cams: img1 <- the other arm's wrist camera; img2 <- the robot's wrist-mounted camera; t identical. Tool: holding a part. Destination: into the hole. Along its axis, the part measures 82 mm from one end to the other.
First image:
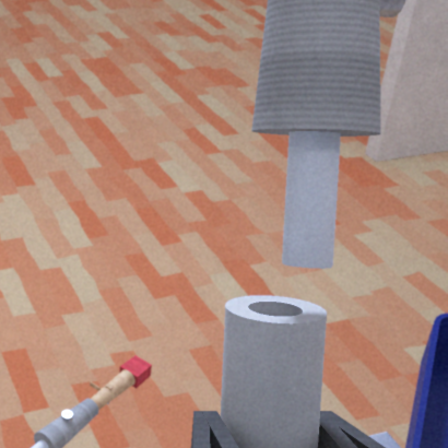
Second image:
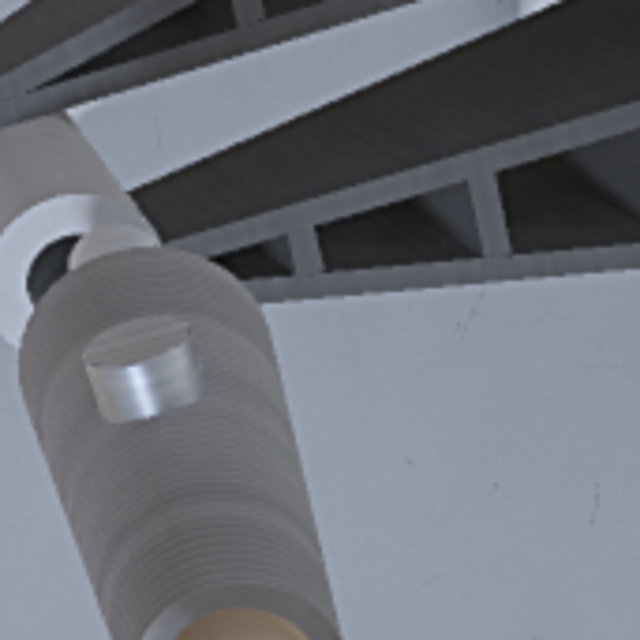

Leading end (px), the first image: [307, 265]
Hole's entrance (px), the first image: [275, 308]
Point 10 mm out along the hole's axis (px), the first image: [280, 215]
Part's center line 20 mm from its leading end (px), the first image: [318, 69]
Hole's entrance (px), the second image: [75, 279]
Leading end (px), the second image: [115, 264]
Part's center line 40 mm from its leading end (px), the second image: [222, 620]
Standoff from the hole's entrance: 5.0 mm
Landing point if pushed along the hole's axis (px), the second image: [92, 231]
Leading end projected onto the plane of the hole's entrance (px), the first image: [304, 313]
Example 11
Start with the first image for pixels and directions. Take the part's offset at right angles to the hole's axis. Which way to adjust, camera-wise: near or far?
Far.
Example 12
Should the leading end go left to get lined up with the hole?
Yes
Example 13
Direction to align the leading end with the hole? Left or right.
Left
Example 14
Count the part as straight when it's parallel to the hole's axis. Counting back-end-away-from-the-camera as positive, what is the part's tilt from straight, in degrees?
8 degrees
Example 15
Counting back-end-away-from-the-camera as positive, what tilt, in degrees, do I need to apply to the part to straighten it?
-8 degrees
